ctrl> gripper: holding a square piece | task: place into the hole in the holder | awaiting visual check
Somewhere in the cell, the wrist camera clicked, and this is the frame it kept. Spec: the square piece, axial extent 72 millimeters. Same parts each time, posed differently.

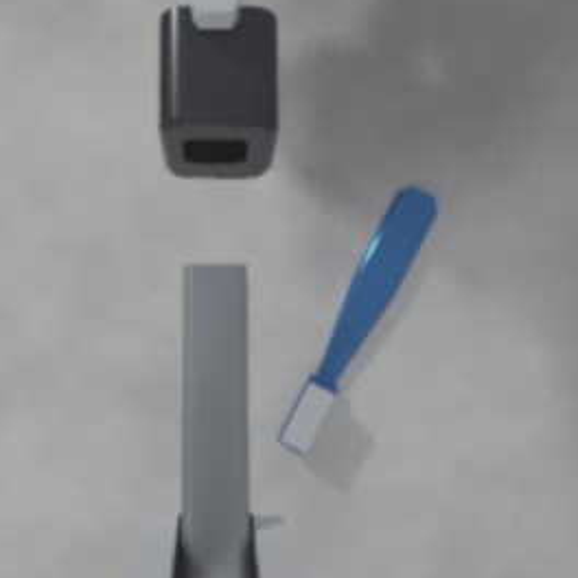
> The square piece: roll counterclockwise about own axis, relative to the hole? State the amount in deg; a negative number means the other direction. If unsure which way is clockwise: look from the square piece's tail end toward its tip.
0

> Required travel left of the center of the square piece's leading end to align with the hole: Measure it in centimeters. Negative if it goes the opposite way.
0.0

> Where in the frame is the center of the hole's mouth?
x=215, y=151

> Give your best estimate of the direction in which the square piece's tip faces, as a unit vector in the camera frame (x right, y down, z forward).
[0.00, -0.99, 0.14]

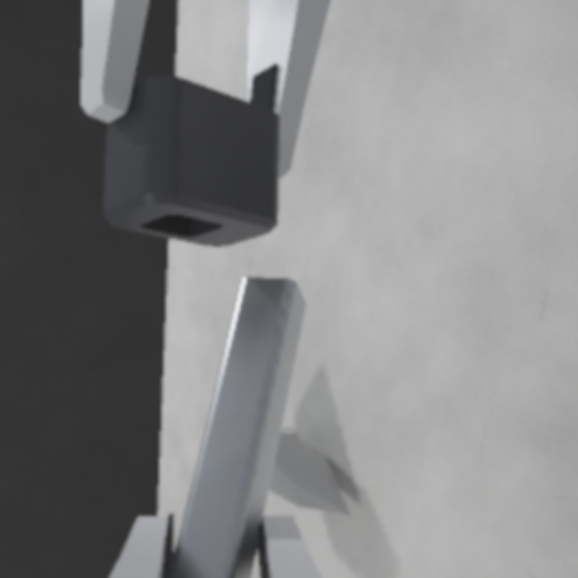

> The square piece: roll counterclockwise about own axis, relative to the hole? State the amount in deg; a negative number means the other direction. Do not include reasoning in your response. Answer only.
-32

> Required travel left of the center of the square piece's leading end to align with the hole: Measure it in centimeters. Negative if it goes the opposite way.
+1.6

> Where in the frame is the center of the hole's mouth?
x=181, y=226

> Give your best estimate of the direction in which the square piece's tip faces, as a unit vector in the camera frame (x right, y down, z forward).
[0.22, -0.89, 0.40]

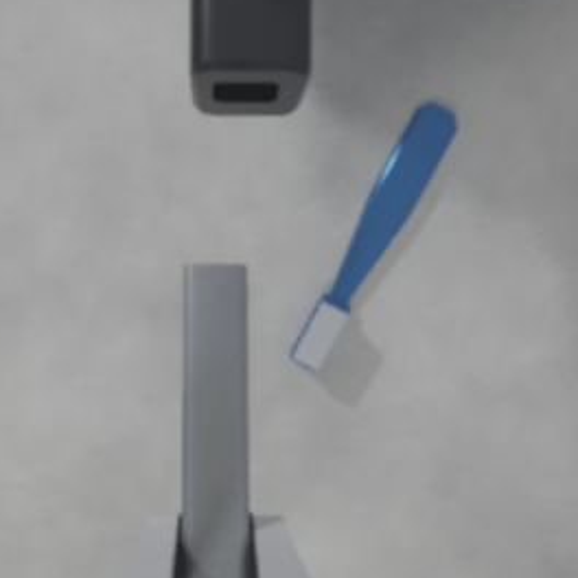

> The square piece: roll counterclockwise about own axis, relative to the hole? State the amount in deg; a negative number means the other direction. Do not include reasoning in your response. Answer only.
0

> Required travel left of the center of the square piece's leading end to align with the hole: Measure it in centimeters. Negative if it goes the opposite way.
-0.5

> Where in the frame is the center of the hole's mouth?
x=245, y=92

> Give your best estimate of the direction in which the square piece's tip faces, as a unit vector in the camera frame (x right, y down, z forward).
[0.00, -0.99, 0.14]

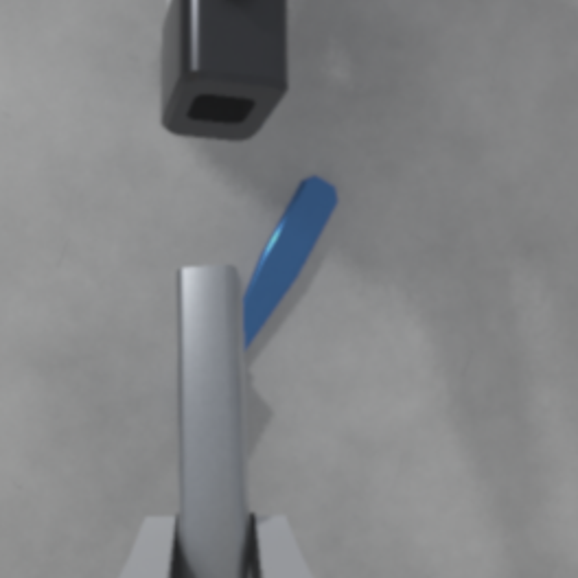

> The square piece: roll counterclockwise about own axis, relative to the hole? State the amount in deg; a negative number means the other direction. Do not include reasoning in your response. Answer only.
+22

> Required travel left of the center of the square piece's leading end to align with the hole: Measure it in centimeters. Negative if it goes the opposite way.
-0.2

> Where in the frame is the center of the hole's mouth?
x=220, y=109

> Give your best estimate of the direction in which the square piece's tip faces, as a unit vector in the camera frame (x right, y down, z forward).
[-0.03, -0.96, 0.28]

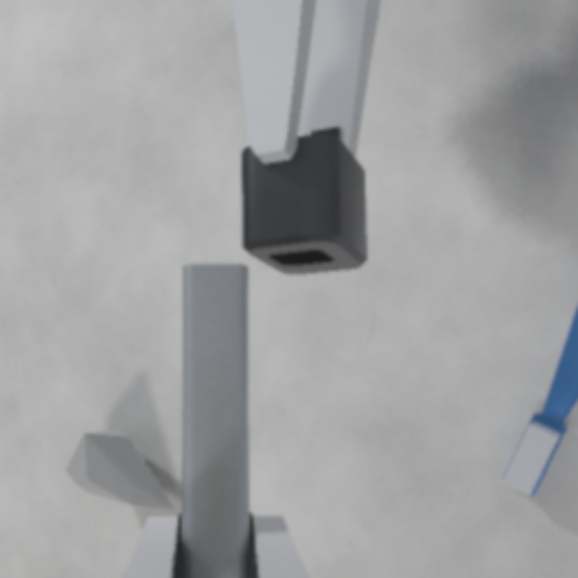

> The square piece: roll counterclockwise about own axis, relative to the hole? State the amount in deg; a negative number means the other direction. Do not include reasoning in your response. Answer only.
-25

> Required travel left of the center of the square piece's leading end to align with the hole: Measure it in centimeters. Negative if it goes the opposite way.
-1.5

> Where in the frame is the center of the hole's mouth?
x=301, y=258

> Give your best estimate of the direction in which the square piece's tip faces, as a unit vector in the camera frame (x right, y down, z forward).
[0.00, -0.99, 0.14]

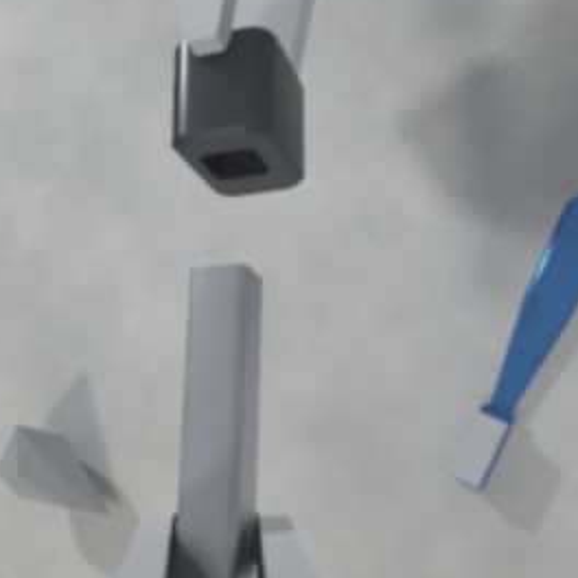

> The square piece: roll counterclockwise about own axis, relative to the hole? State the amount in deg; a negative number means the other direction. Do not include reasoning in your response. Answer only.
0

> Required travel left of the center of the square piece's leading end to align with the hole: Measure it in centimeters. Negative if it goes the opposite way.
-0.1

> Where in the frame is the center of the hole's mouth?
x=234, y=165

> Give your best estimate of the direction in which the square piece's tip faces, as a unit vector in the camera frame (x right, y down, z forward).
[0.04, -0.97, 0.24]

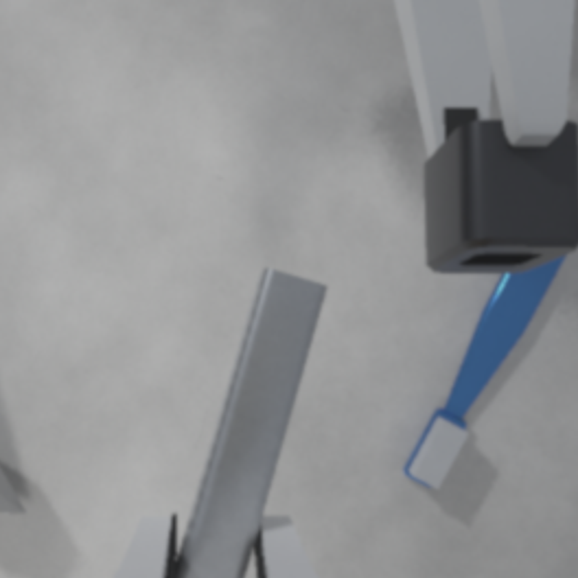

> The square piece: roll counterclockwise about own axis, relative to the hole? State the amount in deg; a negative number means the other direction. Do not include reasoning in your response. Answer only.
-2

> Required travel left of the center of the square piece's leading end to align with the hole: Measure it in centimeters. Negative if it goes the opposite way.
-3.2

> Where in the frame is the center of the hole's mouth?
x=499, y=259

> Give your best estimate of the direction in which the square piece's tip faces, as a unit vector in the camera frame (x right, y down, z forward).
[0.28, -0.96, 0.07]
